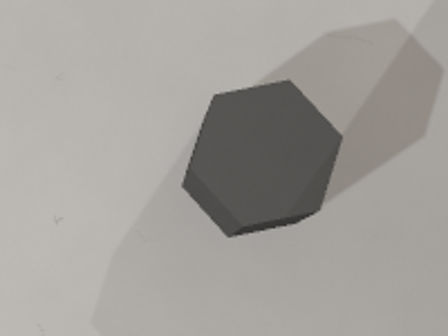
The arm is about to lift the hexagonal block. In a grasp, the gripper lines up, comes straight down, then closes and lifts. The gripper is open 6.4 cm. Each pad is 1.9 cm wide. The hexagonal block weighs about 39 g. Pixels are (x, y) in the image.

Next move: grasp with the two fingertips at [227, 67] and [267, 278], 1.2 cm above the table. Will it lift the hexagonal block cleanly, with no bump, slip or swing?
Yes
